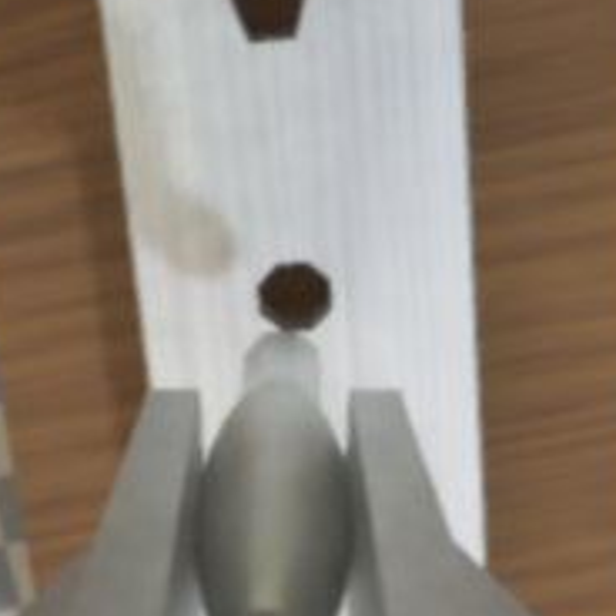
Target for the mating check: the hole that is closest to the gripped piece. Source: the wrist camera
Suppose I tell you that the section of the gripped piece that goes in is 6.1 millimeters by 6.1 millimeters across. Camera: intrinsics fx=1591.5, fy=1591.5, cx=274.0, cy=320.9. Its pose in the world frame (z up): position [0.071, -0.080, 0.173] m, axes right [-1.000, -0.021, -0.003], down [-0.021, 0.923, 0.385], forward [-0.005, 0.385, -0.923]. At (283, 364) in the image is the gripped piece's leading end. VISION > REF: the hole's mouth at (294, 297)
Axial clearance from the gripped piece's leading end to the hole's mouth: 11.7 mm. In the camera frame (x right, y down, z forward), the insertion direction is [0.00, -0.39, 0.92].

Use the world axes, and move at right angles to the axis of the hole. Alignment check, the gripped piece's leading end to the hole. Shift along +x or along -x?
-x
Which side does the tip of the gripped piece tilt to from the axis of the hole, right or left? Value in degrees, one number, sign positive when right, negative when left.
1
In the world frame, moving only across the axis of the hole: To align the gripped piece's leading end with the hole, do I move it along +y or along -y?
-y
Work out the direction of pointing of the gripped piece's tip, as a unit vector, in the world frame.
[-0.02, 0.02, -1.00]
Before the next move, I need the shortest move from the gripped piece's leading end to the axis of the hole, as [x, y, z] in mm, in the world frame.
[-1.0, -1.3, 0.0]
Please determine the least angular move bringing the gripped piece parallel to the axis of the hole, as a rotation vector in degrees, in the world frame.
[-1, -1, 0]
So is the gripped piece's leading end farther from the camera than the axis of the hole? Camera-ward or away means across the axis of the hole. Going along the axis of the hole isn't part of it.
Yes
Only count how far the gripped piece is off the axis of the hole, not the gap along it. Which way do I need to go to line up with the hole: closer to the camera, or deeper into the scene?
Closer to the camera.
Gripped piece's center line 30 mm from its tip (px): (273, 546)
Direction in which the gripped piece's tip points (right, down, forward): [0.03, -0.36, 0.93]
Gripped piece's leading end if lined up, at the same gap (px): (296, 350)
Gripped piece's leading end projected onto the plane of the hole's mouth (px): (282, 310)
